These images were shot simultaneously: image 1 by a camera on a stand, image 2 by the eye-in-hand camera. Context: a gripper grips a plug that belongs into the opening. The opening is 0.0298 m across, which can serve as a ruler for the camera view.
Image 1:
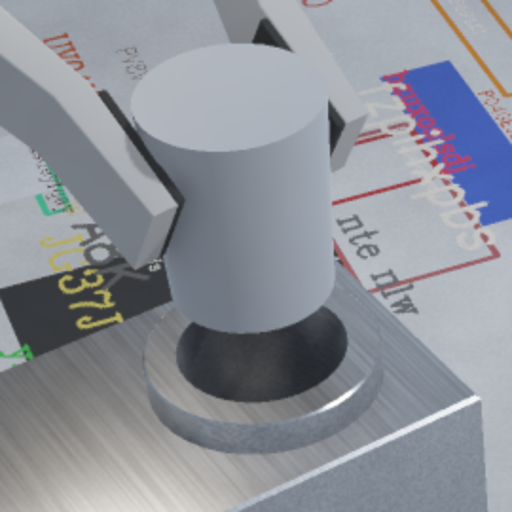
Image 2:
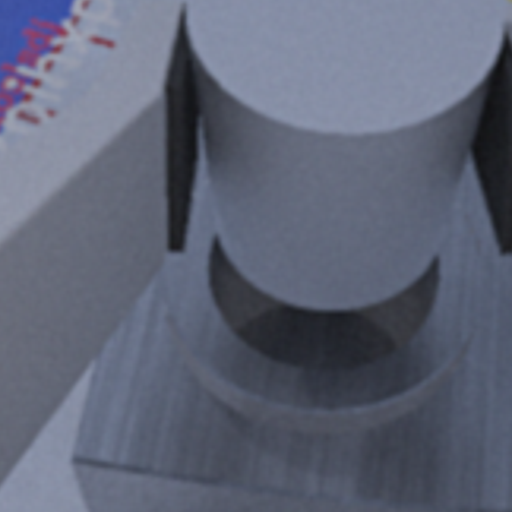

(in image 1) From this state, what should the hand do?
It's lined up and straight, so push it straight in.
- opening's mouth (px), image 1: (262, 346)
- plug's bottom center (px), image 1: (253, 282)
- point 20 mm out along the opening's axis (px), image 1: (249, 255)
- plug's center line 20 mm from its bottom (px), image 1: (240, 186)
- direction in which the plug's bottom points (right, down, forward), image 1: [-0.01, 0.75, 0.66]
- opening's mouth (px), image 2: (324, 267)
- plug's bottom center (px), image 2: (330, 209)
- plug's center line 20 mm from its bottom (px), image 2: (338, 111)
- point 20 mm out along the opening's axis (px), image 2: (332, 183)
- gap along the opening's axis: 14.3 mm
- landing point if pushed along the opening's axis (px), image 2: (324, 267)
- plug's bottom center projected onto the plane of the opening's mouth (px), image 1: (262, 347)

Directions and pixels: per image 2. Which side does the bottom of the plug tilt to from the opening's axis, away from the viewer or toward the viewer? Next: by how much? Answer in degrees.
0°

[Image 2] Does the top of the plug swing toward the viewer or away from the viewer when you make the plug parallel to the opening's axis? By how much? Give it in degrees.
0°
